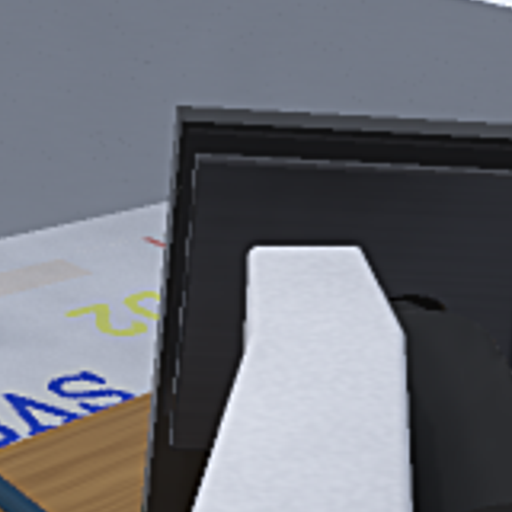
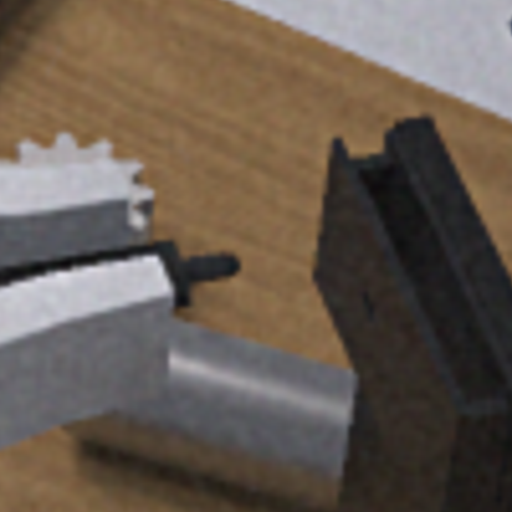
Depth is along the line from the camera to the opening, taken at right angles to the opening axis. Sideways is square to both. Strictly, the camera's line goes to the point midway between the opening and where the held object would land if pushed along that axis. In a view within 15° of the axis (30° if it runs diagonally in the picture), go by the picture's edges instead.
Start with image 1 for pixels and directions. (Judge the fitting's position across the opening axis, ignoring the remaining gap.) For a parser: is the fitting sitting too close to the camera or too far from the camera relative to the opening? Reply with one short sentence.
It is too close to the camera.
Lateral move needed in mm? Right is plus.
1 mm
